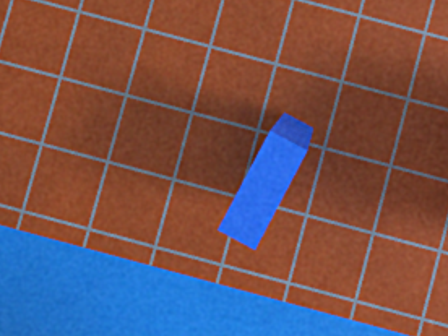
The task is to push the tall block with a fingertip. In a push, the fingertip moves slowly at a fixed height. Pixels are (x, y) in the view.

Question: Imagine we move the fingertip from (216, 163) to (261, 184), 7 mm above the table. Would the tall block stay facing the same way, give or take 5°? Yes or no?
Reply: No
